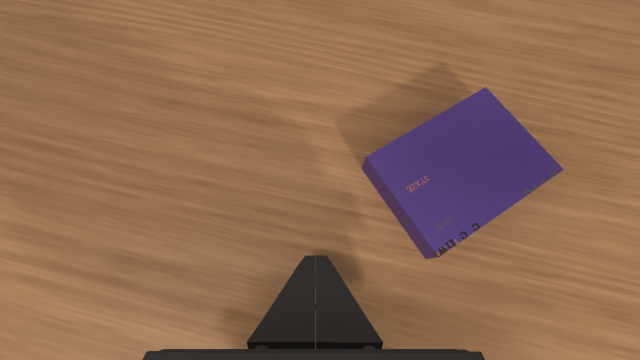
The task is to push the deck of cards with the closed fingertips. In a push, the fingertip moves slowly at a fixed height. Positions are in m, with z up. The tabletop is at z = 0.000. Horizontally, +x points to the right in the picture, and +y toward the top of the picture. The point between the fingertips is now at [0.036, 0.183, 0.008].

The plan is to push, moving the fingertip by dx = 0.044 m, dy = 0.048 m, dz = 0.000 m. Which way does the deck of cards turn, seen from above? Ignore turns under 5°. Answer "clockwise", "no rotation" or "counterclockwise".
clockwise

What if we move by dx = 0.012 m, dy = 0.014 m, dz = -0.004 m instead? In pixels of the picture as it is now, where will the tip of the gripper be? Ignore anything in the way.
[337, 230]
